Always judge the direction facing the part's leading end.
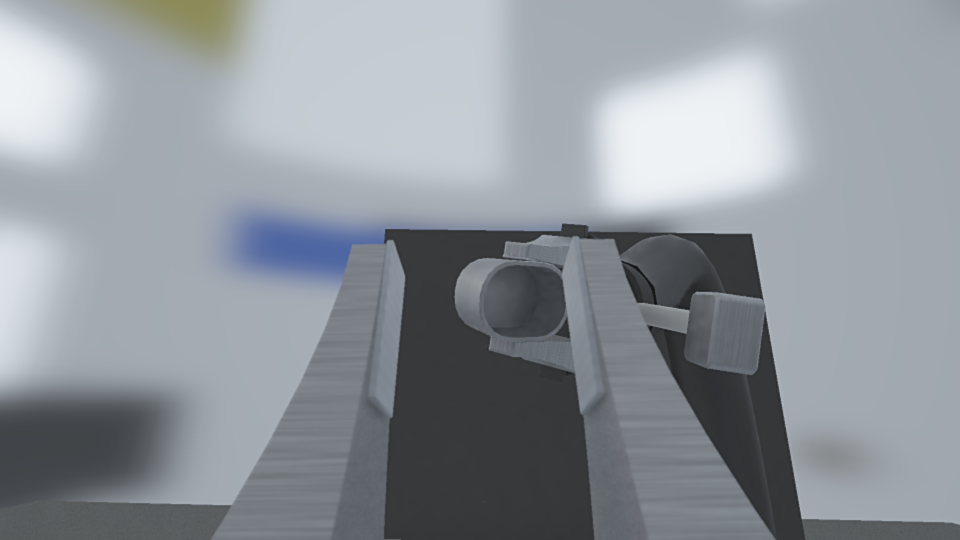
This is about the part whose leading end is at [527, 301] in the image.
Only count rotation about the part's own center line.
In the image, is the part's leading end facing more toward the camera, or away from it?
Toward
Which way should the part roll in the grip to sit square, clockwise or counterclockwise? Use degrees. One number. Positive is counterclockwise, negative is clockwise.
-5
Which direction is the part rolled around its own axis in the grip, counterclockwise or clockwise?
Counterclockwise
